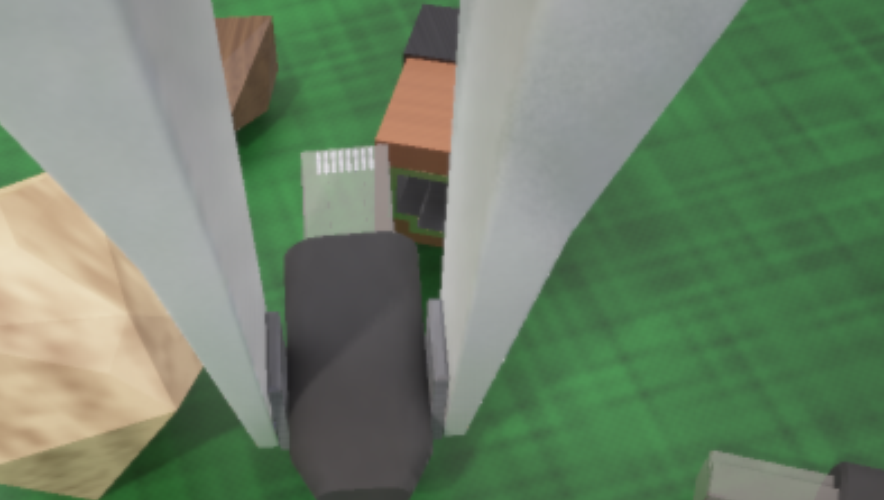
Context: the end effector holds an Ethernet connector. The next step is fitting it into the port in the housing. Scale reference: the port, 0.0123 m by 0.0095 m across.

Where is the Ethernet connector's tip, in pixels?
(344, 162)
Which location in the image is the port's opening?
(438, 200)
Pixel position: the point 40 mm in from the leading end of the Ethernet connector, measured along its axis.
(359, 429)
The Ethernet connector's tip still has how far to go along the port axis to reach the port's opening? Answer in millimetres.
2 mm
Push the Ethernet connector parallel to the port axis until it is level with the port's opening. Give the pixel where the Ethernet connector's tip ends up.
(349, 150)
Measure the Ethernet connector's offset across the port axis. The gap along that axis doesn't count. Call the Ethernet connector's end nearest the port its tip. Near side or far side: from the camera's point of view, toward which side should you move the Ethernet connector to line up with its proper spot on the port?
Far side
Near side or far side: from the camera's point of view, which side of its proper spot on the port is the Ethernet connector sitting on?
Near side
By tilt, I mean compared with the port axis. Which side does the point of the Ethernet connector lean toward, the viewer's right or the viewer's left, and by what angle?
The viewer's left, 20.5°
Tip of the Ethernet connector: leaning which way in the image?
Left
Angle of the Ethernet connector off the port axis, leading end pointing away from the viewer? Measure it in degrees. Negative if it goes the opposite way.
-5.2
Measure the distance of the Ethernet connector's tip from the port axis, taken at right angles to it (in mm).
14 mm
